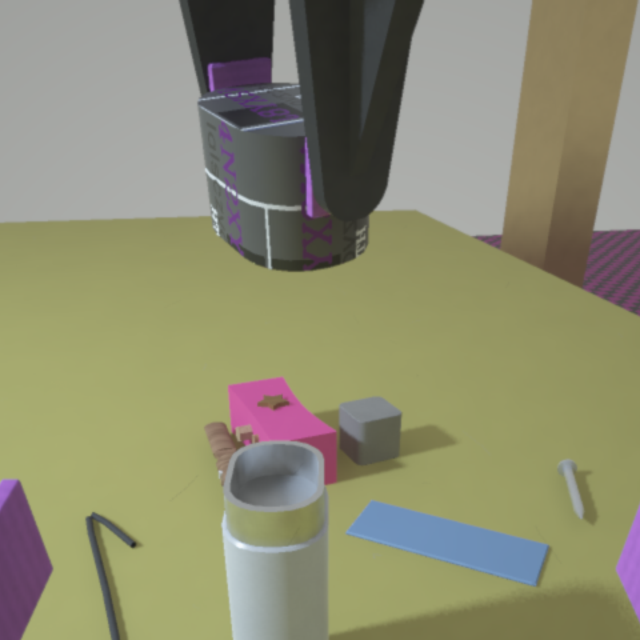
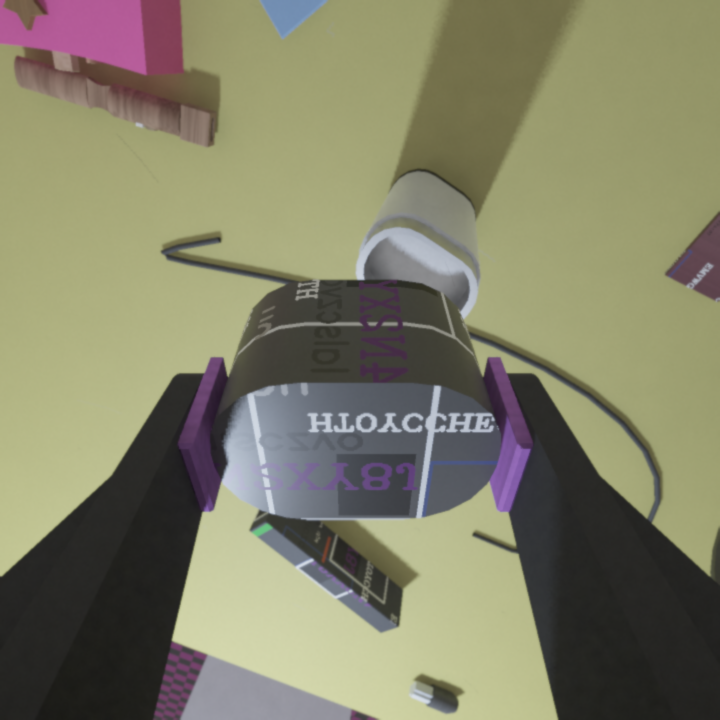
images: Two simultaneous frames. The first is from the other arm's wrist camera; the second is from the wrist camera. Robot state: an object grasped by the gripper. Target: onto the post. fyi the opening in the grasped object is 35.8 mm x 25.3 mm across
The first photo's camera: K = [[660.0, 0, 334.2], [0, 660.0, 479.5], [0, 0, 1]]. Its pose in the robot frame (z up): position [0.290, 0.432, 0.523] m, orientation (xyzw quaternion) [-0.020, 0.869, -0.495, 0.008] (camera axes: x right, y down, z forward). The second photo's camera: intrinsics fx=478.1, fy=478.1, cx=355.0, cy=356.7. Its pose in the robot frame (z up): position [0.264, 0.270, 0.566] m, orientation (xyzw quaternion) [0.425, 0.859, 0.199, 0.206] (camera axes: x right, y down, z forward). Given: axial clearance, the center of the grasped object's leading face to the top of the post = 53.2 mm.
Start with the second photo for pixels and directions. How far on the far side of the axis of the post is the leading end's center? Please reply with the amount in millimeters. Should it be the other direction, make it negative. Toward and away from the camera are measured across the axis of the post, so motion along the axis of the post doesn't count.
-8
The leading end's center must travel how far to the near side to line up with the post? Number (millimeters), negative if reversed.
-8
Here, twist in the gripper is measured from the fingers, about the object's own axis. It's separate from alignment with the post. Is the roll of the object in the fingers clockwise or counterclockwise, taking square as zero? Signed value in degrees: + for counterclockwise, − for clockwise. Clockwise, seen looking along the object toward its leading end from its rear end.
0
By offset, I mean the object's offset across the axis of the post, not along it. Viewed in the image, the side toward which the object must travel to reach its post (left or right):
Right
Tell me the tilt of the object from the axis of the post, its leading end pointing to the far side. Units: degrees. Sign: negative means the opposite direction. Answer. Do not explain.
-4
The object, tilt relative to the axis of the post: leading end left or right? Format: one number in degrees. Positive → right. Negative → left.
-12
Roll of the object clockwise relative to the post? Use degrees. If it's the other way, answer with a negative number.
-30
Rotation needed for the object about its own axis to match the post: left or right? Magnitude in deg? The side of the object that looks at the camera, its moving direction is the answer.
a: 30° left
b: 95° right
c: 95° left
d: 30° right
d
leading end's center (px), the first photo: (288, 233)
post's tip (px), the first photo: (275, 472)
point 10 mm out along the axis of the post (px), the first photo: (273, 435)
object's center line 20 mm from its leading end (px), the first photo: (284, 131)
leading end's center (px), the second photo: (355, 349)
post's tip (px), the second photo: (416, 282)
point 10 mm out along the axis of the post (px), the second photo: (413, 297)
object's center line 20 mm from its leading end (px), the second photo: (355, 435)
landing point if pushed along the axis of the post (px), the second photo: (392, 248)
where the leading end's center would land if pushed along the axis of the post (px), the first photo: (294, 452)
